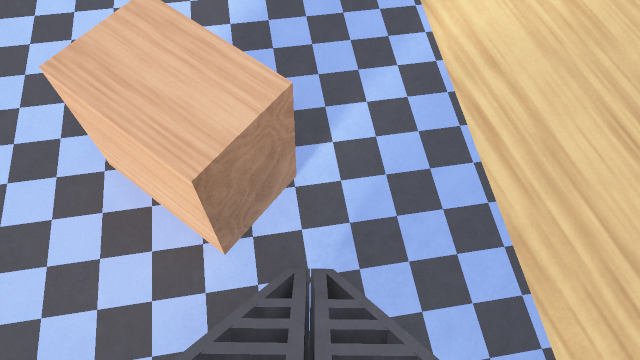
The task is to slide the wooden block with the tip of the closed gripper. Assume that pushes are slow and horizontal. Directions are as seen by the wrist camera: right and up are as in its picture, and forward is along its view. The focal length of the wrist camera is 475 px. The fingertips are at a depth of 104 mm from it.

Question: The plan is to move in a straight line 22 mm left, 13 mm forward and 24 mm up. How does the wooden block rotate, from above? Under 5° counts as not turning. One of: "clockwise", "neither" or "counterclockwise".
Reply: neither

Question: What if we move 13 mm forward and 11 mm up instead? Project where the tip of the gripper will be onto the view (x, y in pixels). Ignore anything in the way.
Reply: (311, 230)

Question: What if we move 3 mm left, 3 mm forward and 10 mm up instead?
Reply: (297, 241)
